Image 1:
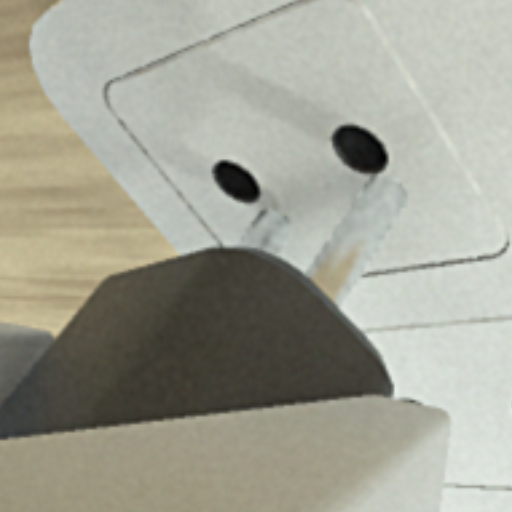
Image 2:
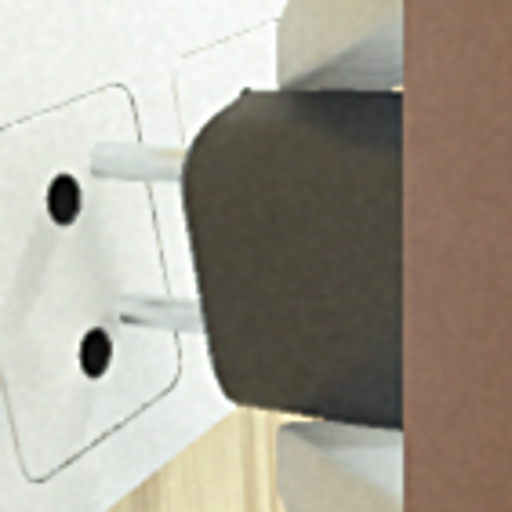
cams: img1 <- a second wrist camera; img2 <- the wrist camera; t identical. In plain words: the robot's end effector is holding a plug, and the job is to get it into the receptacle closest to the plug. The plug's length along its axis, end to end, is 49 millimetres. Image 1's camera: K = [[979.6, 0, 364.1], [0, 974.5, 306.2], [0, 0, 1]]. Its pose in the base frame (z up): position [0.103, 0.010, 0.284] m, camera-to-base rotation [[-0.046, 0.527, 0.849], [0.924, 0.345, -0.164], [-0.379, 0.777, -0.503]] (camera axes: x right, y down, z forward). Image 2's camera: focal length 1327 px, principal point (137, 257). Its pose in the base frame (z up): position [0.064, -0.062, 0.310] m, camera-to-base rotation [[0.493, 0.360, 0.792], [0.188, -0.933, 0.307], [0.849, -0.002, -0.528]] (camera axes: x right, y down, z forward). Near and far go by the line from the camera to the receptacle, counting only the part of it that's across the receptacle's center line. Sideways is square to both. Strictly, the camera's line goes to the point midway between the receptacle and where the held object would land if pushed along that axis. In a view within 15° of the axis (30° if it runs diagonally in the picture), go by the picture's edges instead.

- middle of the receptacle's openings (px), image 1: (294, 167)
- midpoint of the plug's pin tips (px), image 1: (330, 205)
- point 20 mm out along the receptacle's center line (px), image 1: (192, 299)
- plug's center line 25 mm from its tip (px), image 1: (198, 395)
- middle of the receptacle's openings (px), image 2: (80, 277)
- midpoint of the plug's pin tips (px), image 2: (111, 235)
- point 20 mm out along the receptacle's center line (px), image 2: (223, 285)
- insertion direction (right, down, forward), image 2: [-0.79, -0.03, 0.61]
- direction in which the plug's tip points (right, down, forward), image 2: [-0.83, -0.09, 0.55]
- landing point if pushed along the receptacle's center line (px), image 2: (95, 235)
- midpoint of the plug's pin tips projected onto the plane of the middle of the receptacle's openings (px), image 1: (340, 190)
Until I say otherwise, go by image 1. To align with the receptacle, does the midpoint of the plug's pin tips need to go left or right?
left
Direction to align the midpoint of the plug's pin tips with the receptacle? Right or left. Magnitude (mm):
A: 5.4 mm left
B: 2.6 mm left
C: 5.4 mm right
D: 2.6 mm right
A
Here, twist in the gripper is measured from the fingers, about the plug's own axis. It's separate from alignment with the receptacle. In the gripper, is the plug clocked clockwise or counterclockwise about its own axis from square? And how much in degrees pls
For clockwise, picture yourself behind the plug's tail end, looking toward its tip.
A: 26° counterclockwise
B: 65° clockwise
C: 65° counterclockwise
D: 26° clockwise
A
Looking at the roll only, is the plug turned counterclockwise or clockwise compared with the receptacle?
counterclockwise
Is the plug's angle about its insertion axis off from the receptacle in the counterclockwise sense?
Yes.
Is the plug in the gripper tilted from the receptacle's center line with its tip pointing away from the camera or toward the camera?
toward
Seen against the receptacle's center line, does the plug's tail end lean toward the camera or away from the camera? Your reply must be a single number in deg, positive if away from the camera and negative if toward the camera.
+5
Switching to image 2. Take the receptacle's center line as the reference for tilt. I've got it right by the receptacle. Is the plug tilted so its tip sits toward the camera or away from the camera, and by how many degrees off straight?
Tip toward the camera, 4°
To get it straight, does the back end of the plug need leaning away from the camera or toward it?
Toward the camera
